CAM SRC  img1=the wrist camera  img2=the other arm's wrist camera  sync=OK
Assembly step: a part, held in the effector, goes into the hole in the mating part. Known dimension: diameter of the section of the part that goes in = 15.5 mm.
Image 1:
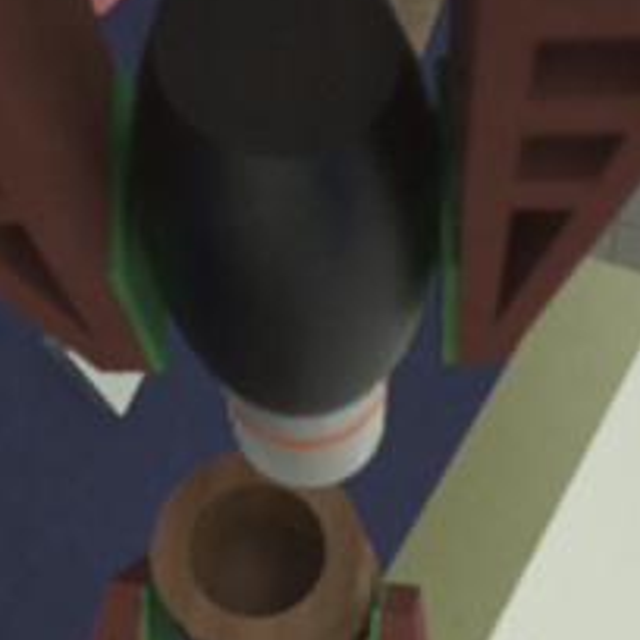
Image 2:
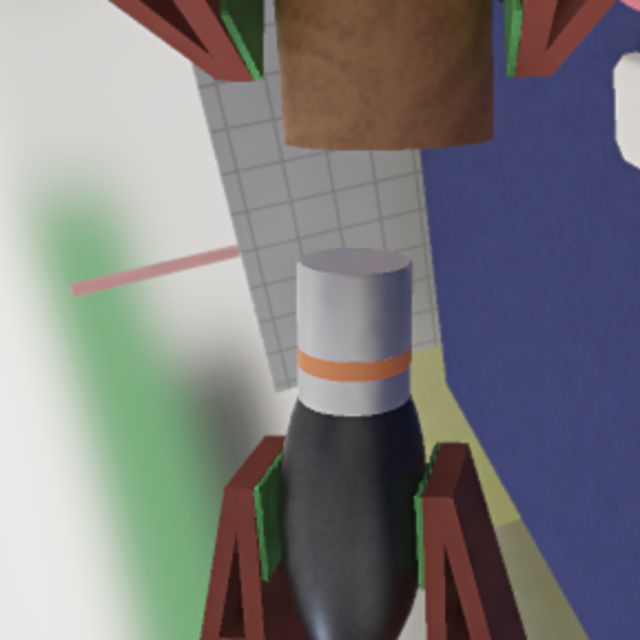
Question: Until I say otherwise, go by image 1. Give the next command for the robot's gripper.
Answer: Swing the part's tail end 3° to the left, pivoting on its leading end. Shift the part 9.9 mm to the left and 6.5 mm nearer to the camera. Then slide it straight in.
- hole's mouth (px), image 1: (257, 550)
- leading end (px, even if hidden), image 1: (308, 417)
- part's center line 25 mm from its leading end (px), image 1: (298, 304)
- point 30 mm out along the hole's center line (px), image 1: (215, 461)
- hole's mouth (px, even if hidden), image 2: (390, 138)
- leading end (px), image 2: (355, 260)
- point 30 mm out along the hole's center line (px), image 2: (400, 377)
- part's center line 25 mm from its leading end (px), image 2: (354, 431)
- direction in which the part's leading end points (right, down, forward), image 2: [0.04, -0.96, -0.27]
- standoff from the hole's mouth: 17.0 mm
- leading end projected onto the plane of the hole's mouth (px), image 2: (348, 131)
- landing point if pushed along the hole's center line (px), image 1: (321, 472)

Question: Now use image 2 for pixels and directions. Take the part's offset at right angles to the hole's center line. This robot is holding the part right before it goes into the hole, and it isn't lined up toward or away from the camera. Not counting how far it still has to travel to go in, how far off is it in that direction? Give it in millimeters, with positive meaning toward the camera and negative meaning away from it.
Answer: -10.7 mm

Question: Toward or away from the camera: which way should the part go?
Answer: Toward the camera
